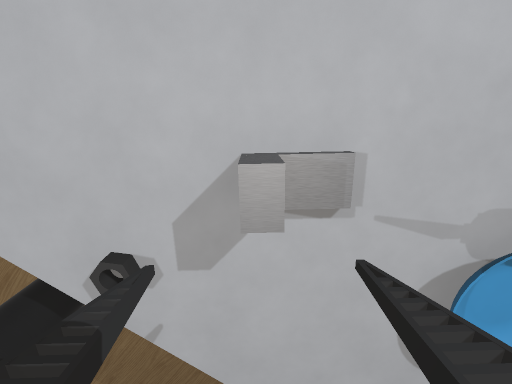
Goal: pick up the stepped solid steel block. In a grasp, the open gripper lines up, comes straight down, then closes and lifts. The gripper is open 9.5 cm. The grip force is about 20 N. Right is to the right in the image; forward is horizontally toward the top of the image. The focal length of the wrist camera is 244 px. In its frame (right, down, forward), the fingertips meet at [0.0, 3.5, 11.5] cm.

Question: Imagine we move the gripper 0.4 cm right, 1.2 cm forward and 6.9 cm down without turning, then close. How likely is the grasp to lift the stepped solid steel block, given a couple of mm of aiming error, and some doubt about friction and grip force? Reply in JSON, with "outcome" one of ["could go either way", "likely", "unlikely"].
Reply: {"outcome": "unlikely"}

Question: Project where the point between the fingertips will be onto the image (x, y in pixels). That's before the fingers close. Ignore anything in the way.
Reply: [260, 199]
